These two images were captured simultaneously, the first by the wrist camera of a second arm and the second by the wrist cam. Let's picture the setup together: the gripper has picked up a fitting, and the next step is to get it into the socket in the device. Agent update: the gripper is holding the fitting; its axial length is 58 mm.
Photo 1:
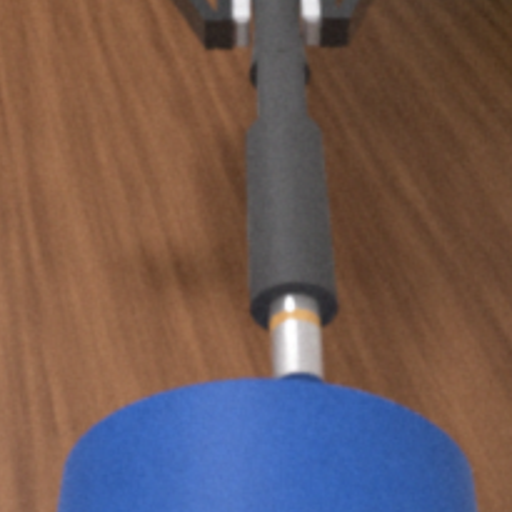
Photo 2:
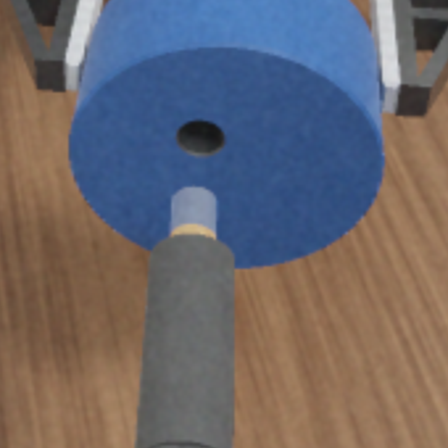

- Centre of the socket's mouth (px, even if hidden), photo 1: (299, 466)
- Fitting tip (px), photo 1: (298, 385)
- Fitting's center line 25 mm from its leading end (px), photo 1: (285, 170)
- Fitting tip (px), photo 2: (194, 201)
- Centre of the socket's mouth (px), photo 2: (200, 138)
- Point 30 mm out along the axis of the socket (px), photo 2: (177, 380)
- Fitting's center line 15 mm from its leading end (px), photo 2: (189, 323)
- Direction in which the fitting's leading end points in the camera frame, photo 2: [0.06, -0.63, 0.77]
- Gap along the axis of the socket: 8.0 mm
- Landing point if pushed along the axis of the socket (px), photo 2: (199, 146)
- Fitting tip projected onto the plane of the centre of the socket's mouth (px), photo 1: (300, 472)
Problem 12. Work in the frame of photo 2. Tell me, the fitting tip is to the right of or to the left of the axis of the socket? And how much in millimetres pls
0.0 mm
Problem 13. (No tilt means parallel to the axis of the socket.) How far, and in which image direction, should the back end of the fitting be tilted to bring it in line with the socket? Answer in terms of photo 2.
2° to the left
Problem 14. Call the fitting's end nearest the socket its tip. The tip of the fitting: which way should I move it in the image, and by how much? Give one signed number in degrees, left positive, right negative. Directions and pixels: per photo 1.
2°
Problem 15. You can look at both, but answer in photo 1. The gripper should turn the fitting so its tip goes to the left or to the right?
So the tip goes to the left.
